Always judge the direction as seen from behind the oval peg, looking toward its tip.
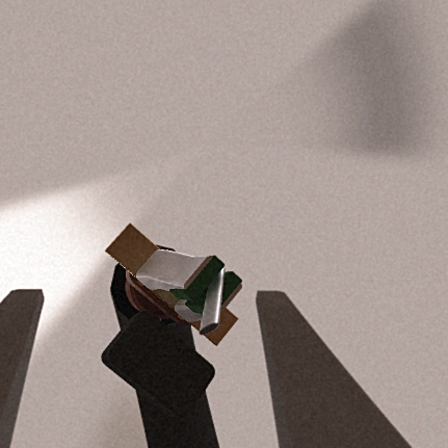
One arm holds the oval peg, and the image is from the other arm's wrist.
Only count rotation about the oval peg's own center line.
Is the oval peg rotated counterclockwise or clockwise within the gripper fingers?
Counterclockwise
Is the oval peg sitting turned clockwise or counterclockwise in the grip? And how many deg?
15.4° counterclockwise
